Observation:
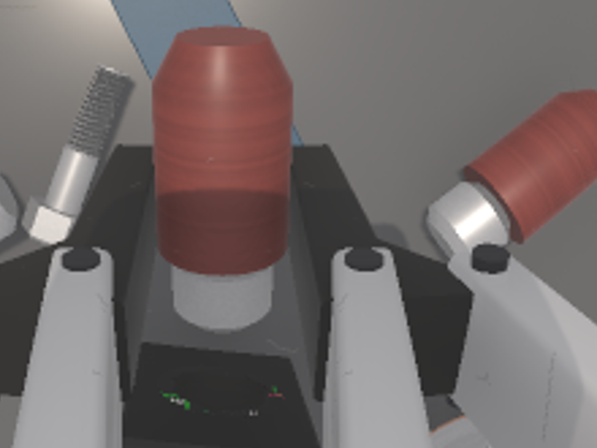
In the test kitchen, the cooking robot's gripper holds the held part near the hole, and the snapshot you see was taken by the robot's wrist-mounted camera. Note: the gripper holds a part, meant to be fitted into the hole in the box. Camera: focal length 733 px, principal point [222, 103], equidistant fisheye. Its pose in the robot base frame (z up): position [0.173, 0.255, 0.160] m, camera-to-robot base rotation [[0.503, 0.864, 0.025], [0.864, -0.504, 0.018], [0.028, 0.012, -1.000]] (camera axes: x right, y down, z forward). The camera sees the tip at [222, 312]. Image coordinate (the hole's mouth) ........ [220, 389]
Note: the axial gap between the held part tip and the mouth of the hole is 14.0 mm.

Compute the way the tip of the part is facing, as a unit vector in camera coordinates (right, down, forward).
[0.00, 0.95, 0.31]
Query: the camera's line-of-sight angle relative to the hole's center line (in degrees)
67
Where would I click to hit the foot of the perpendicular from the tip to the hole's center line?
[229, 315]
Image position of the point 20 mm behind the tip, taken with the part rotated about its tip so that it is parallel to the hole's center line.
[236, 199]
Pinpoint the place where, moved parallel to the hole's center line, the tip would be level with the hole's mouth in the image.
[213, 386]
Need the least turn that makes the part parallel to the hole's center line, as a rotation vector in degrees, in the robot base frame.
[-10, -14, -7]
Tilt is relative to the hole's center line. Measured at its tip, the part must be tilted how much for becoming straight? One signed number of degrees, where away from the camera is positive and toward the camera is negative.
-18°
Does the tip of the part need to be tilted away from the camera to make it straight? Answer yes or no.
no
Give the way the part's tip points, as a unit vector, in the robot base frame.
[0.83, -0.47, -0.29]
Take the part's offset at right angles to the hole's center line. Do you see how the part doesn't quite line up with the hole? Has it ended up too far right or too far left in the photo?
It's ended up too far left.
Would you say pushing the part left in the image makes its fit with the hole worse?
Yes
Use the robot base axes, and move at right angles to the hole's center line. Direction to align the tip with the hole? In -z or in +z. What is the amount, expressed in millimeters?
1.1 mm +z
